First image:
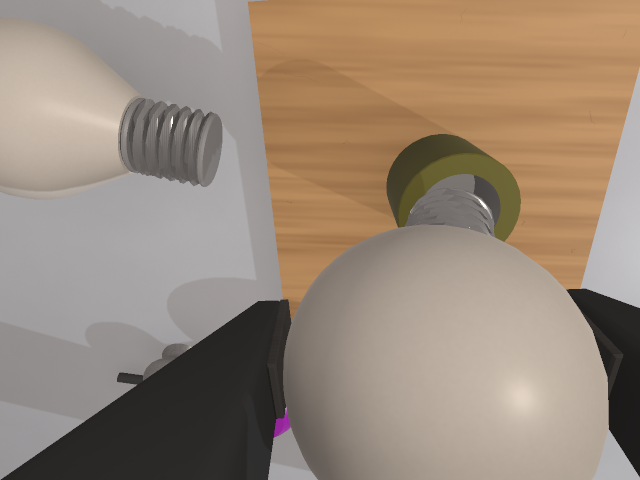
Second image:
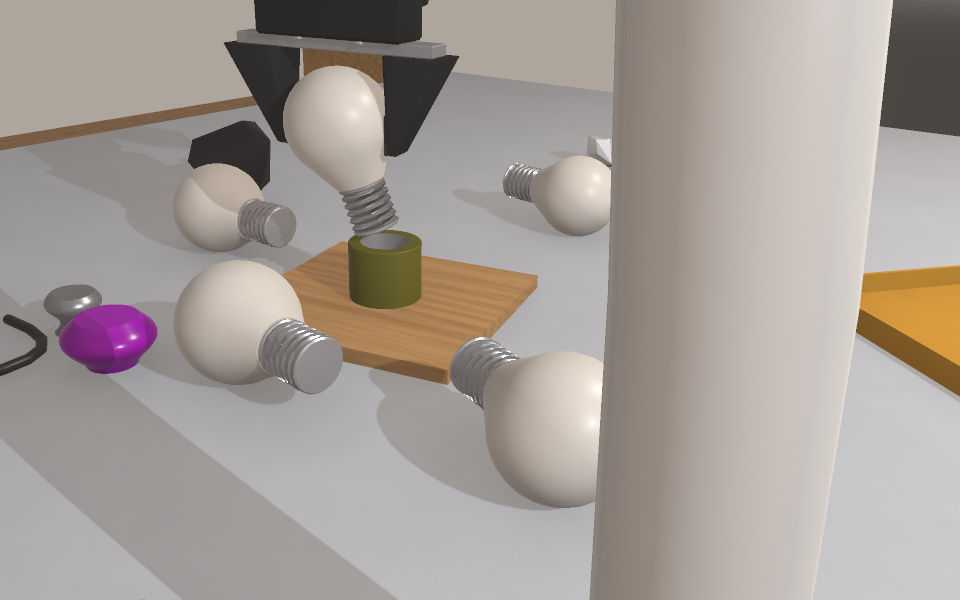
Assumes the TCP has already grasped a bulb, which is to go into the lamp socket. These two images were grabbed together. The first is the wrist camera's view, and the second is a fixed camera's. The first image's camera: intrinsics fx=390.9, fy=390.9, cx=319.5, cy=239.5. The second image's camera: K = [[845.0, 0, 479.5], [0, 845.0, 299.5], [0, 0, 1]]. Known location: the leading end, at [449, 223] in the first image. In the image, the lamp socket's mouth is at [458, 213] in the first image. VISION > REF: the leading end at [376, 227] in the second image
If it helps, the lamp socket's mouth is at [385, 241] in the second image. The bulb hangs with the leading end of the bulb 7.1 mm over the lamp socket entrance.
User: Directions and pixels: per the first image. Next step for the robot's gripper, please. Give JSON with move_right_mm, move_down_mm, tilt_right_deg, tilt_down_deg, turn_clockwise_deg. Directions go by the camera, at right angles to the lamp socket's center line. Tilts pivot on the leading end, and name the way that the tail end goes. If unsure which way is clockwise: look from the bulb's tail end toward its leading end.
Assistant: {"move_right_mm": 4.8, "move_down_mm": -0.5, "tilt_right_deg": 17, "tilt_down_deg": -7, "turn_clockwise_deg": 0}
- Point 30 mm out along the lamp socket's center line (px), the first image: [491, 256]
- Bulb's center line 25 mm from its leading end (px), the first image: [442, 269]
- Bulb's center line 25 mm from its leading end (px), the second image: [361, 184]
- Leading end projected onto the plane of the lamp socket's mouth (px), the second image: [377, 239]
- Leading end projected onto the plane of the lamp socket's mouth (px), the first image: [443, 214]
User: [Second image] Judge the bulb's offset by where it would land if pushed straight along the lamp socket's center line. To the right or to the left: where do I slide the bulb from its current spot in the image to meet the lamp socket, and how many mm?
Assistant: To the right, 4.4 mm
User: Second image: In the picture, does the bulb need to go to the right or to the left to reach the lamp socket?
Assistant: It needs to go to the right.
